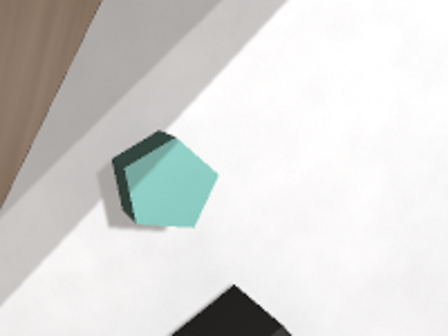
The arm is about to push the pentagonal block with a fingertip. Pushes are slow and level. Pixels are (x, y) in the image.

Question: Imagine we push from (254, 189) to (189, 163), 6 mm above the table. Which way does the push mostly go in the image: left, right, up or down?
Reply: left

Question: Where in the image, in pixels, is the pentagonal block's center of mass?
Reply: (161, 181)

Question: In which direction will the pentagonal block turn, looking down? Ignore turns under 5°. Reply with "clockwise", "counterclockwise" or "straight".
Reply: counterclockwise
